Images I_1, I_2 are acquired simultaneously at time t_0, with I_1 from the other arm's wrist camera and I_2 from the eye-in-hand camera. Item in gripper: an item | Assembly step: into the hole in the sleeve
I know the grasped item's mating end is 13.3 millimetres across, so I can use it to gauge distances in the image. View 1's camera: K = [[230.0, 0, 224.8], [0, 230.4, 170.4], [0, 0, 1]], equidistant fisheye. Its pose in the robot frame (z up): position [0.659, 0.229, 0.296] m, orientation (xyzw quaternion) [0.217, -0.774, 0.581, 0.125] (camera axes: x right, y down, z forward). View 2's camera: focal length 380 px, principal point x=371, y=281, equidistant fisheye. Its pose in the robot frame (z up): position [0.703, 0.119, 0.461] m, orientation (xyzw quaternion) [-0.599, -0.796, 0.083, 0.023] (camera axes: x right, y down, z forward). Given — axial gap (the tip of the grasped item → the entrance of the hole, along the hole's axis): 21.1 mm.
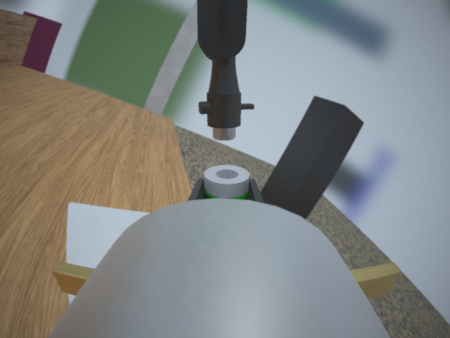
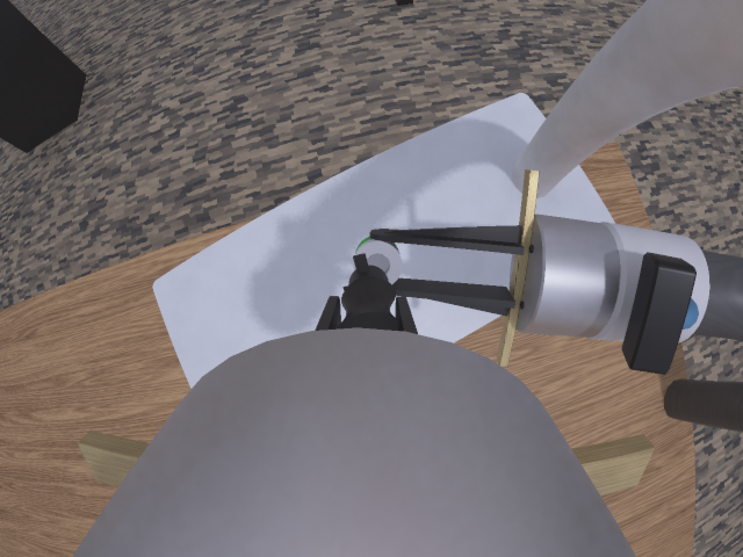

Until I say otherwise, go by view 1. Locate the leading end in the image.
x=224, y=137
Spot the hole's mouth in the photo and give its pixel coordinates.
x=226, y=173
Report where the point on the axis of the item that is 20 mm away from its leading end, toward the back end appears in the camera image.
x=223, y=103
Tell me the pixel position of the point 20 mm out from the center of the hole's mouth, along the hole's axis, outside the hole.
x=227, y=141
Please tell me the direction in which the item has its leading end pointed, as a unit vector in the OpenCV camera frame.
[0.00, 0.91, 0.41]
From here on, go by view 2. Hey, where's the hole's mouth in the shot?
x=377, y=265
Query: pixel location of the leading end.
x=369, y=279
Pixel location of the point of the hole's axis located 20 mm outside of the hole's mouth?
x=378, y=275
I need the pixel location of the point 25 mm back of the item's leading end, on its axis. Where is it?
x=368, y=296
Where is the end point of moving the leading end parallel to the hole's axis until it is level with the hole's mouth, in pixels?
x=369, y=269
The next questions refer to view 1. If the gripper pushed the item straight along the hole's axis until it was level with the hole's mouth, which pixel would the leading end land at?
x=223, y=170
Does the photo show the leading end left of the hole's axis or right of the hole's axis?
Left
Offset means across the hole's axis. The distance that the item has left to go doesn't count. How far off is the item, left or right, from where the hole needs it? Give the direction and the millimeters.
2.2 mm left
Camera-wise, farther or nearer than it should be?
Farther
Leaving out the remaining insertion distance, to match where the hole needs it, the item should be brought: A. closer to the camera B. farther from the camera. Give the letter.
A
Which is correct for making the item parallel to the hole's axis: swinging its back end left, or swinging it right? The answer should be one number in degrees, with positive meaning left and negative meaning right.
-1
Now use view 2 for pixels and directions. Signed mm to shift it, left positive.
-4.7 mm
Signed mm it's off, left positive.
4.7 mm
